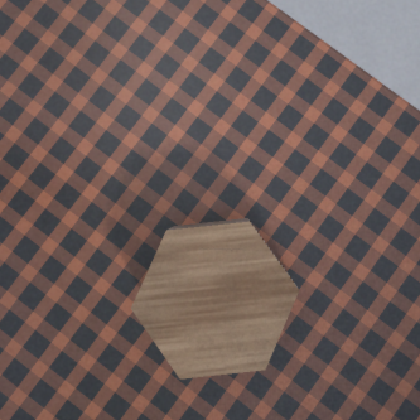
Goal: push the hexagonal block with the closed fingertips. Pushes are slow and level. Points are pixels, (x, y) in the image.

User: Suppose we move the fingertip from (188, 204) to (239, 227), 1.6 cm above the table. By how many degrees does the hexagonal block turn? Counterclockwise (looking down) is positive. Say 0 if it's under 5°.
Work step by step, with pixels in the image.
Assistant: In the image, it goes mostly right.
The center of mass is at (216, 292).
The push's line passes above the center of mass.
Pushing right, above the center of mass, turns it clockwise.
Answer: -16
